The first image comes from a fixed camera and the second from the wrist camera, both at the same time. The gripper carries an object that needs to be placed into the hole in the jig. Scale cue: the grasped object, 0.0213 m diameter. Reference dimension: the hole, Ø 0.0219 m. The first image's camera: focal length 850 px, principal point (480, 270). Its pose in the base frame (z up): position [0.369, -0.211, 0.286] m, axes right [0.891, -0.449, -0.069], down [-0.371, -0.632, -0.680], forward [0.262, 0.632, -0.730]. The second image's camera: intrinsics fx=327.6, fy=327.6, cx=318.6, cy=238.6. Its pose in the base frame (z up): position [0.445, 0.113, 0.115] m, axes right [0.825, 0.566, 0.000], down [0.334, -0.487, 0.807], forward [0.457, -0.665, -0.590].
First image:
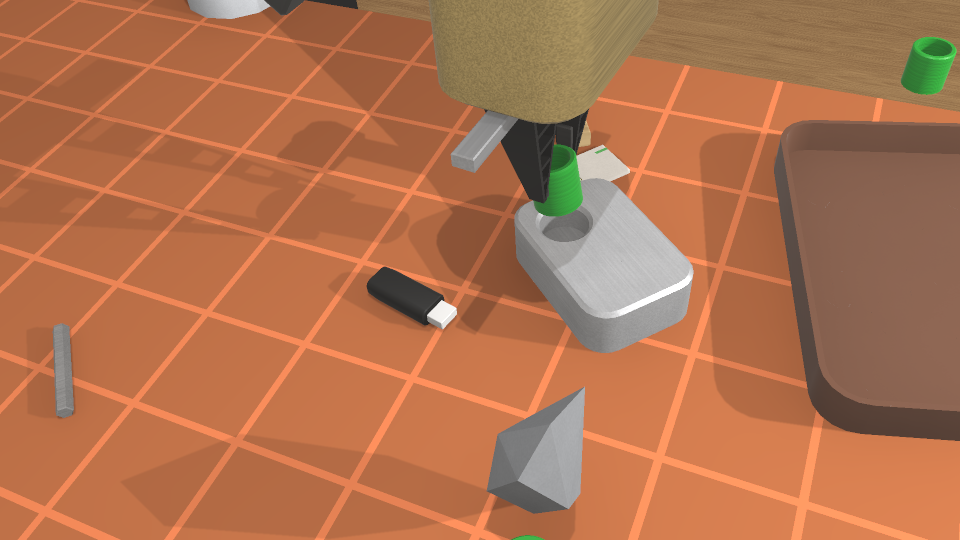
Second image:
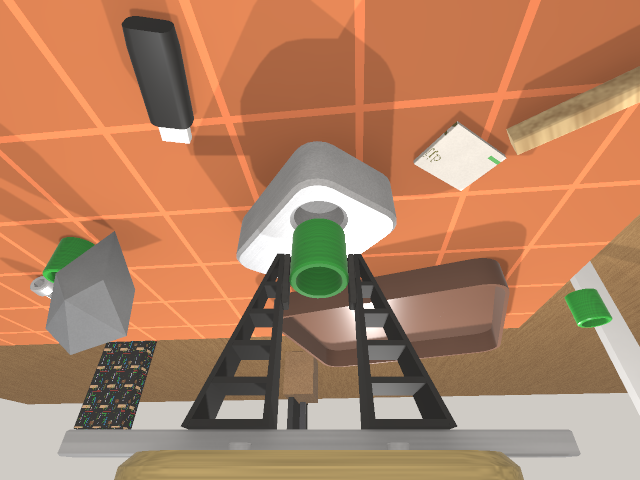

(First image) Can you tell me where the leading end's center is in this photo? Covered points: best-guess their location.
(558, 200)

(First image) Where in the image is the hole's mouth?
(564, 221)

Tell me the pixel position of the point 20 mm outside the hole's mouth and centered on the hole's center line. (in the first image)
(564, 187)

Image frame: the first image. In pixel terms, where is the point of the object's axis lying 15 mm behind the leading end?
(553, 172)

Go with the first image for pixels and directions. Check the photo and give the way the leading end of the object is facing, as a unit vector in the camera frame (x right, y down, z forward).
[0.21, 0.72, 0.66]

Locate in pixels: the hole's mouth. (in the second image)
(318, 220)

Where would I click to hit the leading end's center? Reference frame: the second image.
(318, 238)

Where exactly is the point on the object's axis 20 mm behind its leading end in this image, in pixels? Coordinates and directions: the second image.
(319, 276)

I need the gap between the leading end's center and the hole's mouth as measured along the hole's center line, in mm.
11 mm

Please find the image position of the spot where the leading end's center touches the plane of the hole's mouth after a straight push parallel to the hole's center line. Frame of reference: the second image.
(318, 216)

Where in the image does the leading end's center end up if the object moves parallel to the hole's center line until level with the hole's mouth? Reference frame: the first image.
(558, 219)

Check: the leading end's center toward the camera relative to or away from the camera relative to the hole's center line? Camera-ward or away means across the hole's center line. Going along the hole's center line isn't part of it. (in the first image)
Away

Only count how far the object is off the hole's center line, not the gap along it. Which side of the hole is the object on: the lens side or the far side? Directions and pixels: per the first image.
the far side

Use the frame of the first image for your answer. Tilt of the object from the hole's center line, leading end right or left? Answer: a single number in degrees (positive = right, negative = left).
8

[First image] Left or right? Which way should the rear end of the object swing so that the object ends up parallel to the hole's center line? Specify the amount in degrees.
Right, 8 degrees

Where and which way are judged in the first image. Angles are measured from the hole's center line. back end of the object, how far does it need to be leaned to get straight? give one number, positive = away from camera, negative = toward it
-4°

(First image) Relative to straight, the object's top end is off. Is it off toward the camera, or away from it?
away

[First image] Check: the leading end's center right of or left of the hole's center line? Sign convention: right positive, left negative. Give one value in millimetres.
-3

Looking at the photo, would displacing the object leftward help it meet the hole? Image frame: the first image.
No
